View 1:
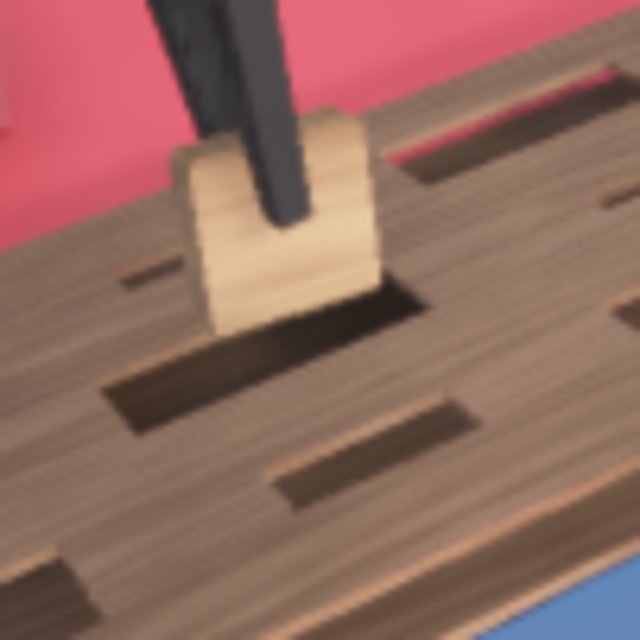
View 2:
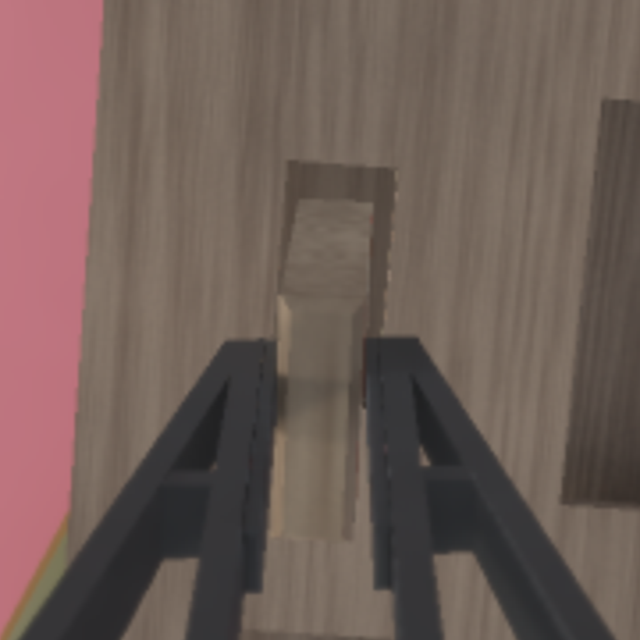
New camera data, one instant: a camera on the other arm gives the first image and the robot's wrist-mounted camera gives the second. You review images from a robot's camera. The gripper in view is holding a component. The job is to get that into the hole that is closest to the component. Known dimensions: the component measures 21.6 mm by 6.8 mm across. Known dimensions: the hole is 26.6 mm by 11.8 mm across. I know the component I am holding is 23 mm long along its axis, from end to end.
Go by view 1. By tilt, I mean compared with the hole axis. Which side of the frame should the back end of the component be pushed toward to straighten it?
Left
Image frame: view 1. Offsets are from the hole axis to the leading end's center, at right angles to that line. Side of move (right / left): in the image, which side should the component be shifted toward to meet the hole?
Right
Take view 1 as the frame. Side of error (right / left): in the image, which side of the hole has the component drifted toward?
Left
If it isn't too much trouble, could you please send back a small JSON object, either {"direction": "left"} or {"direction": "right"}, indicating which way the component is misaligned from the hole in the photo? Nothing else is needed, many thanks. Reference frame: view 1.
{"direction": "left"}
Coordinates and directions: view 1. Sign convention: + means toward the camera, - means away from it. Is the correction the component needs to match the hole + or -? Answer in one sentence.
The correction is -.
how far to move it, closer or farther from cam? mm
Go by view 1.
farther, 2.1 mm
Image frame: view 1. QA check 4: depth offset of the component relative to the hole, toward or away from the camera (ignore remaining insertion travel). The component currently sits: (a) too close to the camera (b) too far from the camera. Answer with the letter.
a
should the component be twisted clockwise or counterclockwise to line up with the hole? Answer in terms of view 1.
clockwise
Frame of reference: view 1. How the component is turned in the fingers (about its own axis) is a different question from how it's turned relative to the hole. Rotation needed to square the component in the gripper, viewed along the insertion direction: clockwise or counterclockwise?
Counterclockwise
